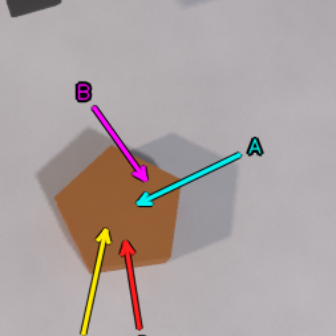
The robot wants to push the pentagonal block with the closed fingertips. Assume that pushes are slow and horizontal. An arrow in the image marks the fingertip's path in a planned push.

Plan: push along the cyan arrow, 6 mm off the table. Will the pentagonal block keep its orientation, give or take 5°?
Yes.
